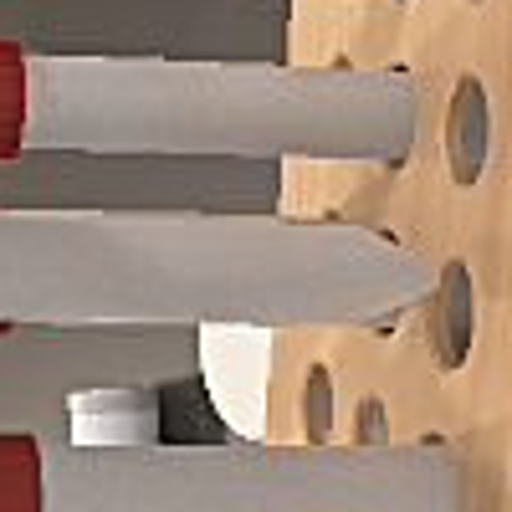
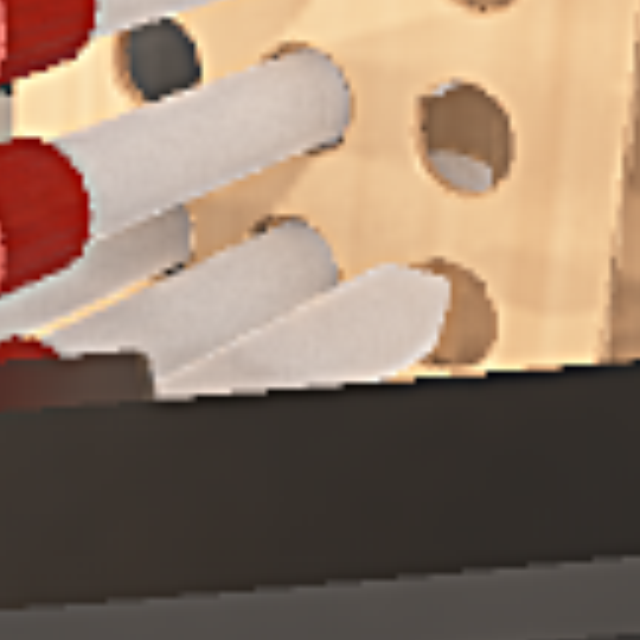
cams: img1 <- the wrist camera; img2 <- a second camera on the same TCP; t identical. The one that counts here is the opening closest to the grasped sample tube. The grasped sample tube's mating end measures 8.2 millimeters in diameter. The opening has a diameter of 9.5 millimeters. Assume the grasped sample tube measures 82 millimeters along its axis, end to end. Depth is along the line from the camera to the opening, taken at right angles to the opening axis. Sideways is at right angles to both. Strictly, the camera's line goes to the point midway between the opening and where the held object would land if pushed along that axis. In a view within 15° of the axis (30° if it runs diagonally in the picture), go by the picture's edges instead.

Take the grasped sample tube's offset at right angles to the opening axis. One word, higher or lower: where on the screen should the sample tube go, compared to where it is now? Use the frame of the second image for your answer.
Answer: lower
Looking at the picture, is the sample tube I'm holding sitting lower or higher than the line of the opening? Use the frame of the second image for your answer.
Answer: higher
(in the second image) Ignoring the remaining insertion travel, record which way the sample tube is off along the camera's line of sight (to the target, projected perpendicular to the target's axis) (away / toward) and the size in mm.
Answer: Toward, 2 mm
